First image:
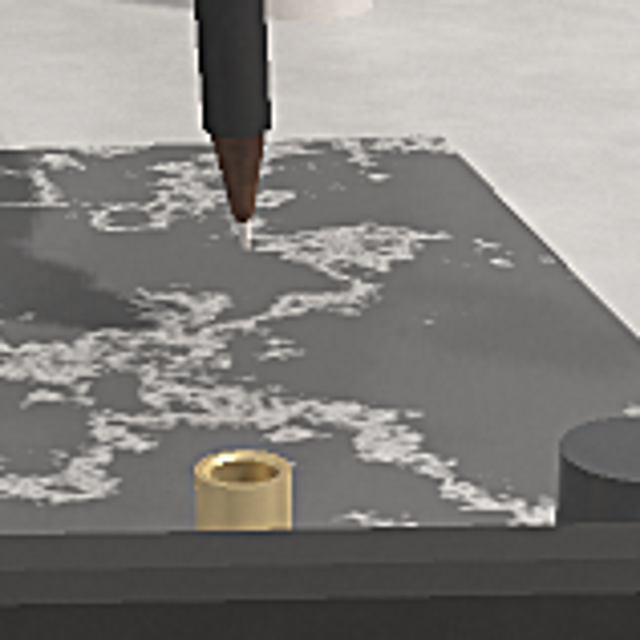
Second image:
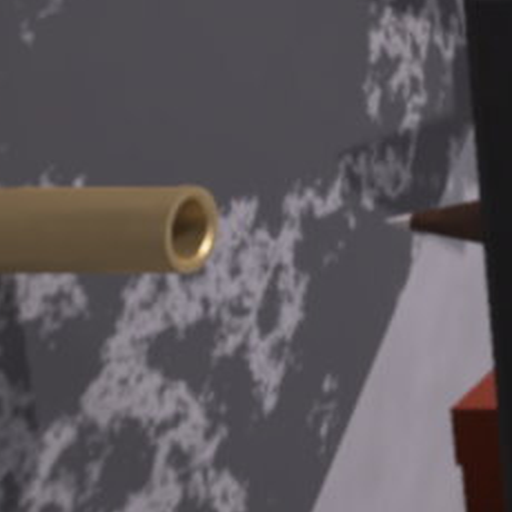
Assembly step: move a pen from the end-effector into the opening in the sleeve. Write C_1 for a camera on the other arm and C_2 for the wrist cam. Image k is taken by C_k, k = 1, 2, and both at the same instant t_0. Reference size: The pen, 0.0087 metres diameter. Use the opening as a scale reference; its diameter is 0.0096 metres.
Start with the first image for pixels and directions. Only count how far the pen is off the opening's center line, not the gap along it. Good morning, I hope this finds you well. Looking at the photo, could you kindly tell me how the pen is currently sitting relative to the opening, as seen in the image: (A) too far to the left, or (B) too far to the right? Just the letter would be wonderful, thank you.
B

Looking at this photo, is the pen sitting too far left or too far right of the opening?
It's sitting too far right.

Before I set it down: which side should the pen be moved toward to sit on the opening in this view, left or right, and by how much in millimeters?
Left, 1 millimeter

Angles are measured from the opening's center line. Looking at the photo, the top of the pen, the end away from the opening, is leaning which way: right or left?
left

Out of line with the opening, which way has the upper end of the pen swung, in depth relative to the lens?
Toward the lens

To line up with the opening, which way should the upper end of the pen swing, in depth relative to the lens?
Away from the lens
